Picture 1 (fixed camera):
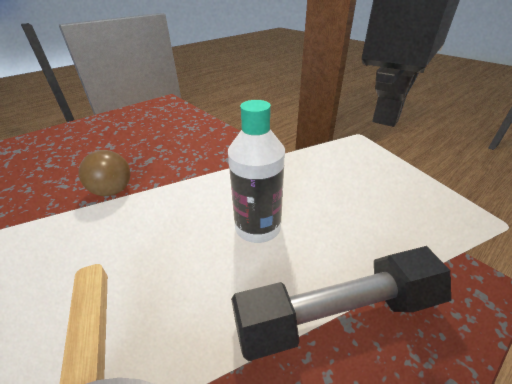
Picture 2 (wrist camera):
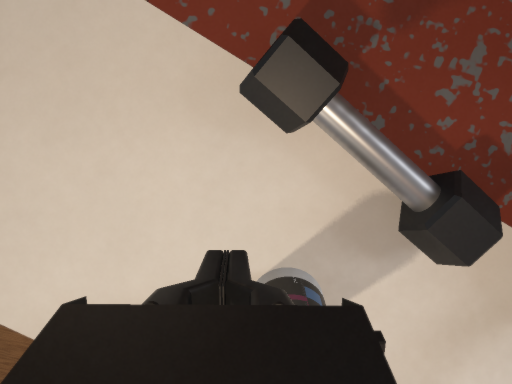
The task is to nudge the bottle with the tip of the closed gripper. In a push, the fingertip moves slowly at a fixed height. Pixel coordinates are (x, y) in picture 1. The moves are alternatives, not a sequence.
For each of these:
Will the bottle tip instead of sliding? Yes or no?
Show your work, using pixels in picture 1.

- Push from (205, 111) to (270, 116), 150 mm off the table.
Center of mass: (257, 184)
The push is 150 mm up, and the edge of the base is 30 mm past the center of mass.
Tipping takes table friction over about 0.2, and most tables have more.
Answer: Yes

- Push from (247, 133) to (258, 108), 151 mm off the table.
Center of mass: (257, 184)
The push is 151 mm up, and the edge of the base is 30 mm past the center of mass.
Tipping takes table friction over about 0.2, and most tables have more.
Answer: Yes
